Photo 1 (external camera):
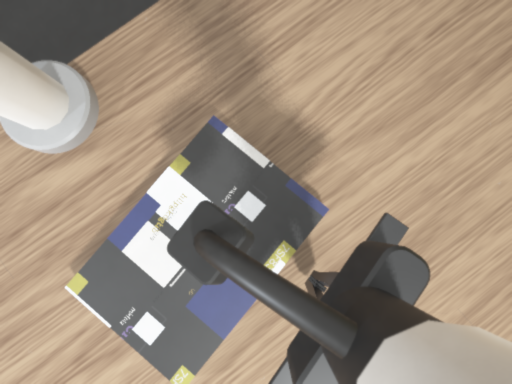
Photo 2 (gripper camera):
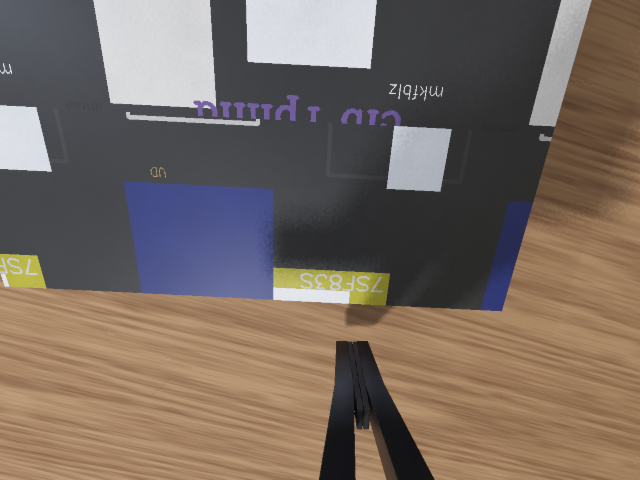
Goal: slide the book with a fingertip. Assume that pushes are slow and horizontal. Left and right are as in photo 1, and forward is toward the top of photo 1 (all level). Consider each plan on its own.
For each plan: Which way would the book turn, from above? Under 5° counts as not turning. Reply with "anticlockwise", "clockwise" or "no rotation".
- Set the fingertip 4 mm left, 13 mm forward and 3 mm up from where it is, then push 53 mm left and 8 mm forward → no rotation
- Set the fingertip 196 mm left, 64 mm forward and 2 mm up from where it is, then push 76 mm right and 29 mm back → no rotation
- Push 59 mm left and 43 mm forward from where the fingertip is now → anticlockwise
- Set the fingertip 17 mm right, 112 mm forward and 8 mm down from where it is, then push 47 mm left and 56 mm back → clockwise
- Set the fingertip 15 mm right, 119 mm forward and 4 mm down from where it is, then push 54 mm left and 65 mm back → clockwise
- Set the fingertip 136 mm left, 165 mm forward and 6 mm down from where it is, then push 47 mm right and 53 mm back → clockwise
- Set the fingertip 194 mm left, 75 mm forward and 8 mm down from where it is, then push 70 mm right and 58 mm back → anticlockwise
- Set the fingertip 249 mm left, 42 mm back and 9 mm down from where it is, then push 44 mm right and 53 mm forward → clockwise
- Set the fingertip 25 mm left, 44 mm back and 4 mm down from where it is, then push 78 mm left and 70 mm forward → no rotation
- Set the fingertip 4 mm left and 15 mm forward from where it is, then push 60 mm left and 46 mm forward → anticlockwise
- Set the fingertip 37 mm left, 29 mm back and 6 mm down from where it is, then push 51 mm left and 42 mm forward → no rotation
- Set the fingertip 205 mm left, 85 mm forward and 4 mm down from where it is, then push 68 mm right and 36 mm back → no rotation
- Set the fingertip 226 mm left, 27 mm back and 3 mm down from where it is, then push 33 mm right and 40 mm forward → clockwise
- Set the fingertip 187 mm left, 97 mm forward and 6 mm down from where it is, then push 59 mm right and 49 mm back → no rotation
